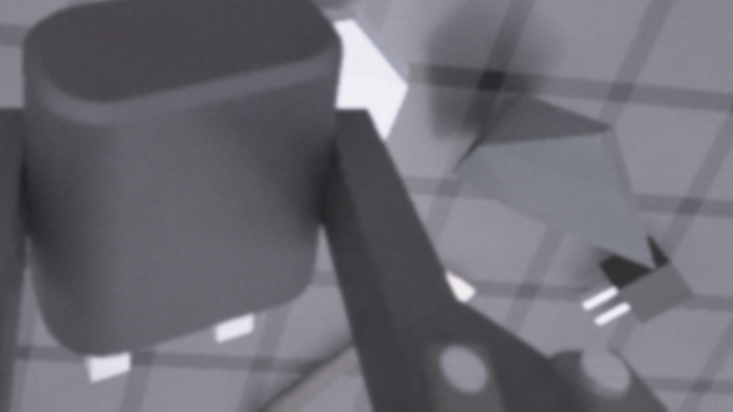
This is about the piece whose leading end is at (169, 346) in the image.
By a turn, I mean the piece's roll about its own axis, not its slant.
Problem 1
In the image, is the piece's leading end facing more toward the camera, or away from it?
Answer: away

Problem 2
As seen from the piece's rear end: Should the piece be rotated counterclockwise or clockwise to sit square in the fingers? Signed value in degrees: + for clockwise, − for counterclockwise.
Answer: 18

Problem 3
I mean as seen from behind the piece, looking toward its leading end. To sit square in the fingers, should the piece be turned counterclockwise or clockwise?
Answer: clockwise

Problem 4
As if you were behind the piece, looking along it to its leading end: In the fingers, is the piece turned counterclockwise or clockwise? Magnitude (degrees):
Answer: counterclockwise, 18°
